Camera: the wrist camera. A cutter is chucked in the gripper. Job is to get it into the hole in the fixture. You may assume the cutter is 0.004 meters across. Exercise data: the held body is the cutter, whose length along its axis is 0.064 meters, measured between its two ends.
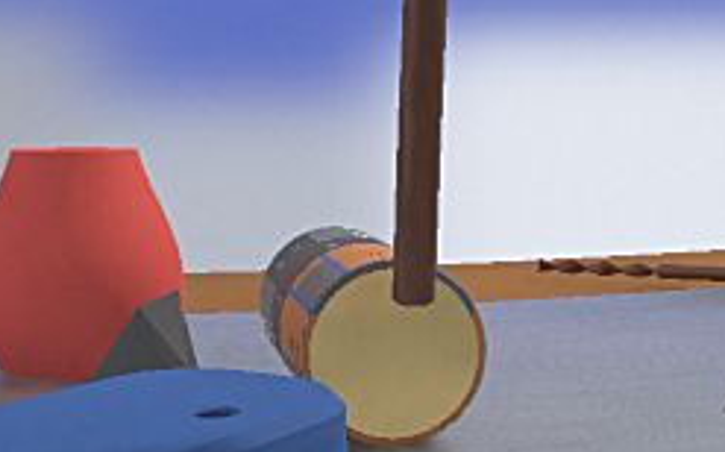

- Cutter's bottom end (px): [413, 302]
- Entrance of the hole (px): [213, 411]
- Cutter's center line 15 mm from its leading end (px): [419, 139]
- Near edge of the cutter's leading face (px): [415, 308]
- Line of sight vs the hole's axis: 77°
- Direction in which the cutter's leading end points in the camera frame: [-0.05, 1.00, 0.07]
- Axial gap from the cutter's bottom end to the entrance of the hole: 10 mm
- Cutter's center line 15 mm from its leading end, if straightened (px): [411, 138]
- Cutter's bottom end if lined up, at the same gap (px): [209, 301]
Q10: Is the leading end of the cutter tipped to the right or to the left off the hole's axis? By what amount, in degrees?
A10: 2° left
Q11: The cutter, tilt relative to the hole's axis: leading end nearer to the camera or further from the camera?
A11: Further
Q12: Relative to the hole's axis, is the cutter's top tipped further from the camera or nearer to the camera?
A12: Nearer
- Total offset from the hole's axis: 19 mm
